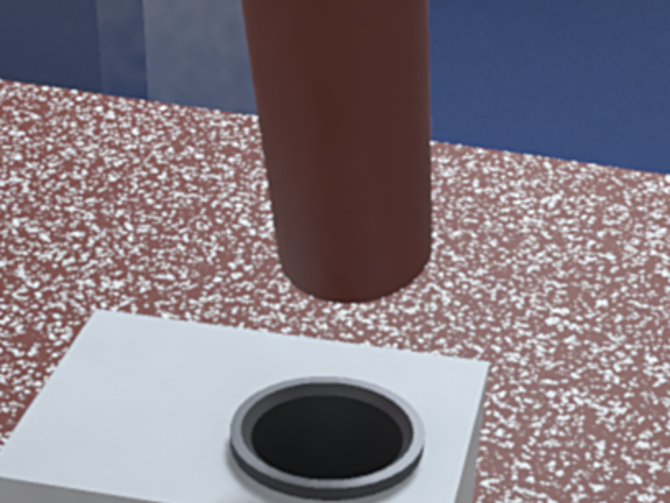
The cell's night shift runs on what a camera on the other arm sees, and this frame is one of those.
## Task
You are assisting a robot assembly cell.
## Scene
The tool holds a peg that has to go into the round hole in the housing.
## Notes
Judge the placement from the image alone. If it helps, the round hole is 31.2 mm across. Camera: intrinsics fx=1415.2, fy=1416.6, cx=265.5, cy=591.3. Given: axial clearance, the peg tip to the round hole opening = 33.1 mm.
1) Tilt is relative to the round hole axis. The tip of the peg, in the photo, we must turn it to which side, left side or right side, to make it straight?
left
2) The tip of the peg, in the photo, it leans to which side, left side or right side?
right
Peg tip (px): x=354, y=246
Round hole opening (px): x=327, y=429
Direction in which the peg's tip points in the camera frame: [0.11, 0.53, 0.84]
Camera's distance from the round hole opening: 28.9 cm
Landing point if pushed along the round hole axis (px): x=348, y=390
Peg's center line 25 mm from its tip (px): x=346, y=144
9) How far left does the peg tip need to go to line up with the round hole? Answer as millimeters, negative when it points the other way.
3.9
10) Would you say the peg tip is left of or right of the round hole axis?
Right
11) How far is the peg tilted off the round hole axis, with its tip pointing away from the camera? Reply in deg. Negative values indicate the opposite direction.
16.7
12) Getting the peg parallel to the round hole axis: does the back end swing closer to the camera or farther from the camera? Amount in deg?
16.7° farther
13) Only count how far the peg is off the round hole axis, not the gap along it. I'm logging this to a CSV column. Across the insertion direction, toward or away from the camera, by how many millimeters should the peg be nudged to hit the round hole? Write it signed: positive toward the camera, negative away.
14.5
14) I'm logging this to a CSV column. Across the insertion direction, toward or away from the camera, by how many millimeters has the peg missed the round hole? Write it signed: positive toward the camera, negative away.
-14.5
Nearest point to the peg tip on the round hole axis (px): x=332, y=282
